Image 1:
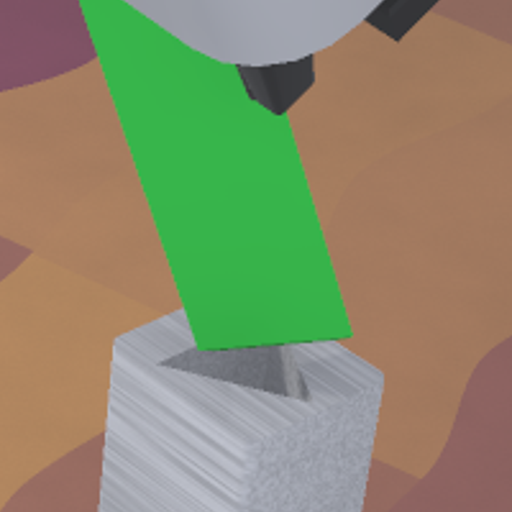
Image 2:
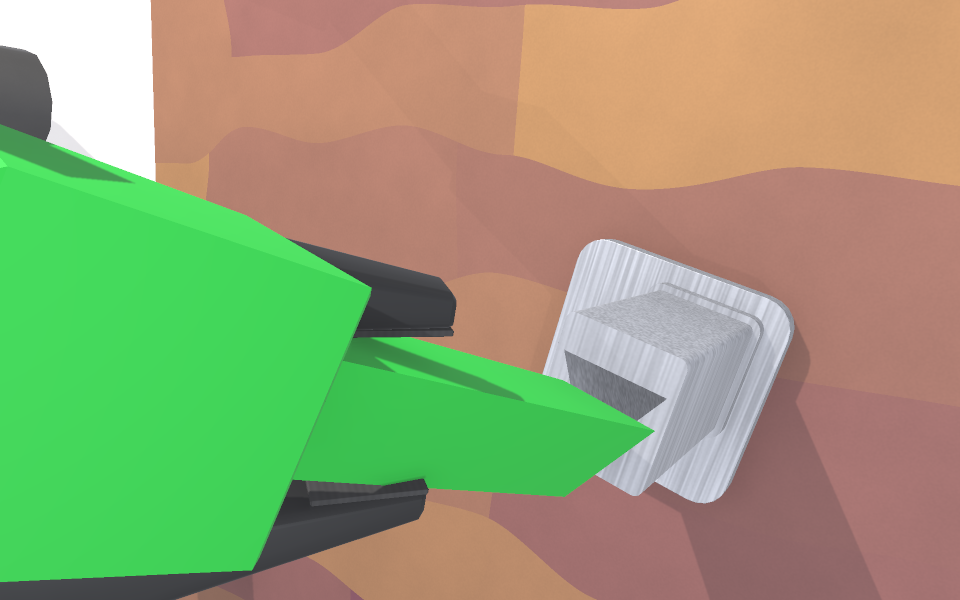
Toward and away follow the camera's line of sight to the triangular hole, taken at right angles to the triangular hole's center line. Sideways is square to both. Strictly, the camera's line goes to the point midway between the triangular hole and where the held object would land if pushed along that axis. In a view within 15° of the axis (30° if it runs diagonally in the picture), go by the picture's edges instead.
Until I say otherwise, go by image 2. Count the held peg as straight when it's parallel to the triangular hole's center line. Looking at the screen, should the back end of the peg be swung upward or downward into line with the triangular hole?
downward

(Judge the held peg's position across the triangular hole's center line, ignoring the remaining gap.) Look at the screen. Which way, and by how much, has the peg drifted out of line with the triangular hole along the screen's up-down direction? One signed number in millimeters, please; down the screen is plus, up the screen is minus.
+5.4 mm

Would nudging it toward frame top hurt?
No

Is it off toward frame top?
No

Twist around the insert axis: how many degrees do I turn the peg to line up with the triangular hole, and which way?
2°, clockwise

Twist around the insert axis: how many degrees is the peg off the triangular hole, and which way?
2°, counterclockwise
